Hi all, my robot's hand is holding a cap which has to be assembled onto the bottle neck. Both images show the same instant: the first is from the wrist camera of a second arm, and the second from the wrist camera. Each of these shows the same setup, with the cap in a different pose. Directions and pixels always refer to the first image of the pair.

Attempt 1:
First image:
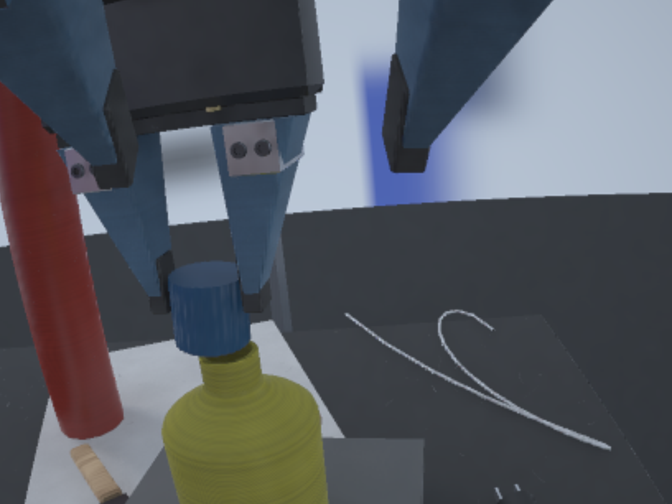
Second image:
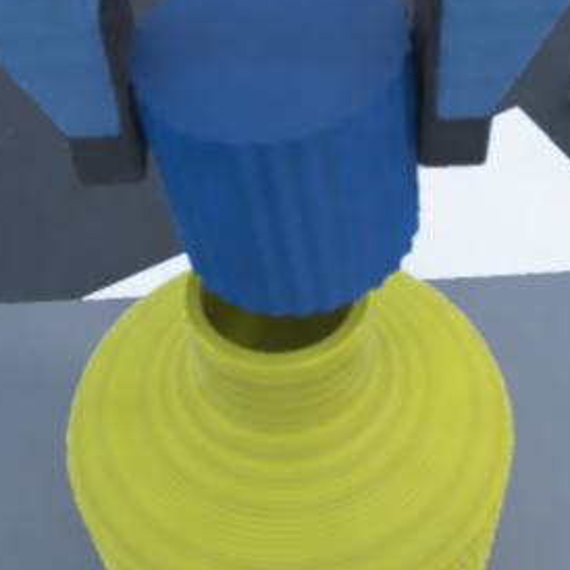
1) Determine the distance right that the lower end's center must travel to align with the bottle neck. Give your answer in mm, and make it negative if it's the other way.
+5.1

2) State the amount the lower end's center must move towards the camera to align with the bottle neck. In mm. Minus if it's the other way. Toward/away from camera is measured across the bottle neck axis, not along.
-3.1

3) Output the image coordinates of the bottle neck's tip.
(227, 350)

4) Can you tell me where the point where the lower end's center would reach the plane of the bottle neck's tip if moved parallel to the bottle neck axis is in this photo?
(216, 355)

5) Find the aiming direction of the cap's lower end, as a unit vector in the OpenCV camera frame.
[0.04, 0.92, 0.39]

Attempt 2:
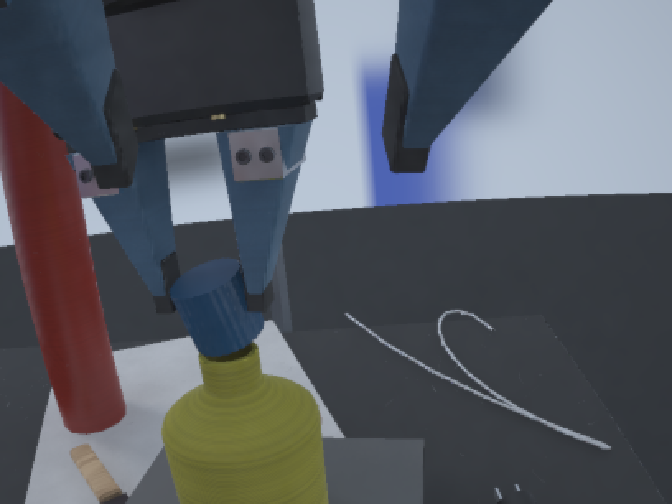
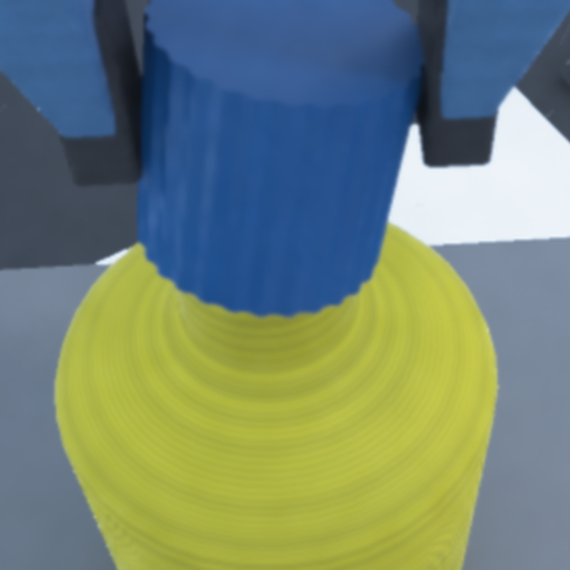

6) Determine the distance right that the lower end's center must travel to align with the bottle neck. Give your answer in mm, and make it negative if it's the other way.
-2.1

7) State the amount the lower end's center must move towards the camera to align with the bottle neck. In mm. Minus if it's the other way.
+5.1

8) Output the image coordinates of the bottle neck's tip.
(227, 350)

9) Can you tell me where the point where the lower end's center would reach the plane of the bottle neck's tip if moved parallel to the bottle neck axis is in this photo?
(231, 344)

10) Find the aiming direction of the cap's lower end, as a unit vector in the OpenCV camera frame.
[0.33, 0.82, 0.47]

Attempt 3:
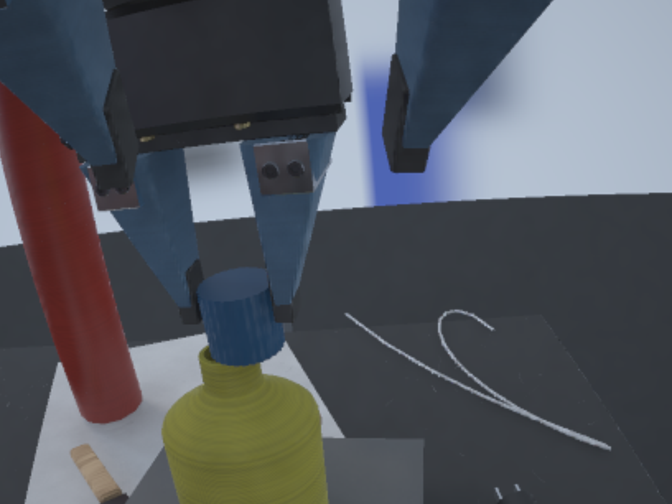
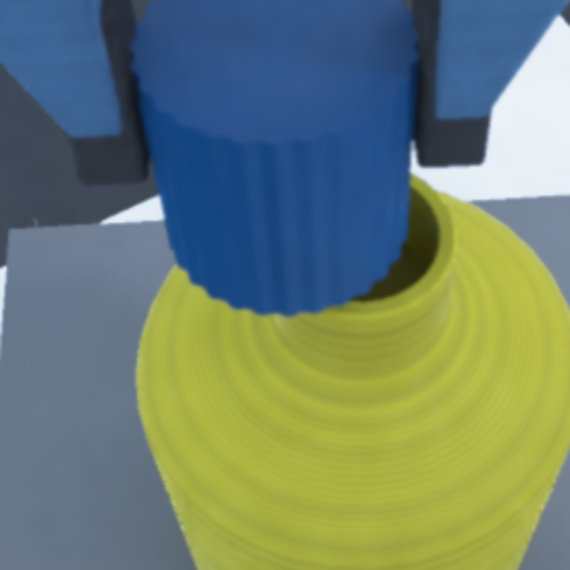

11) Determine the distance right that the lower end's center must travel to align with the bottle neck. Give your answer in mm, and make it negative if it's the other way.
-8.2

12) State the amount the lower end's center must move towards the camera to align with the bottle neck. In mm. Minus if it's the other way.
-4.1

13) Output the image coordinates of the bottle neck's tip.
(227, 350)

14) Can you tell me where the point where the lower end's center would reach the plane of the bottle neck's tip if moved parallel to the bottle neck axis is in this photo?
(248, 351)

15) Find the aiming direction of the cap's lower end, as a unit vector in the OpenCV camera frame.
[0.14, 0.88, 0.45]

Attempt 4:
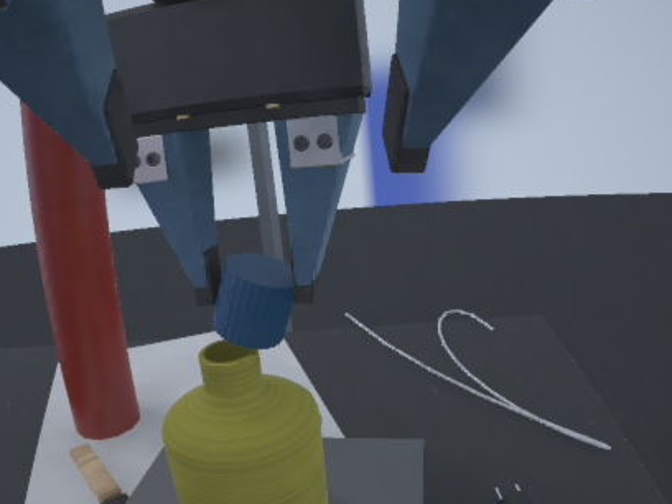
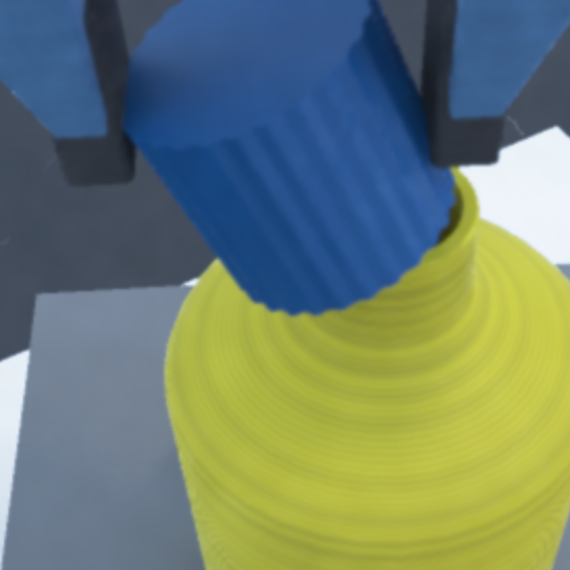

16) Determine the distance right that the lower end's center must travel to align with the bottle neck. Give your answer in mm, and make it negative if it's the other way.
-9.4

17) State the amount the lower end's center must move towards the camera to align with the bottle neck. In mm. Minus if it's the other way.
+5.4

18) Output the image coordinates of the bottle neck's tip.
(227, 350)

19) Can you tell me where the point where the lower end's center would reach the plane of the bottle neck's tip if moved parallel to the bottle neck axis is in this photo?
(249, 341)

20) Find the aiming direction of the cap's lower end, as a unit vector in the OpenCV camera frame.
[-0.25, 0.86, 0.45]

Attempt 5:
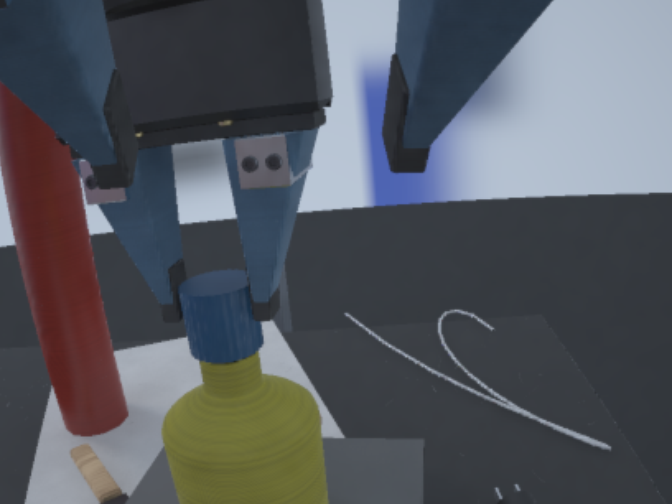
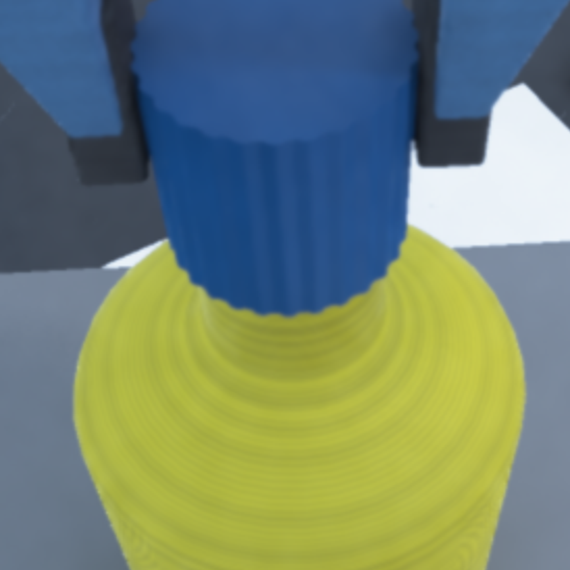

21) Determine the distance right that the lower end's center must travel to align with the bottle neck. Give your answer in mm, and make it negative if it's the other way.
0.0

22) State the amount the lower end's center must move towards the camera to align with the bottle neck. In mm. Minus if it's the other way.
0.0

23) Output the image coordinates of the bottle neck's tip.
(227, 350)

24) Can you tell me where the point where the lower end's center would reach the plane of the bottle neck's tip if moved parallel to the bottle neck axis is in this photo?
(227, 350)

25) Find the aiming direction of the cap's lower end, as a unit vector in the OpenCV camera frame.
[0.12, 0.92, 0.37]
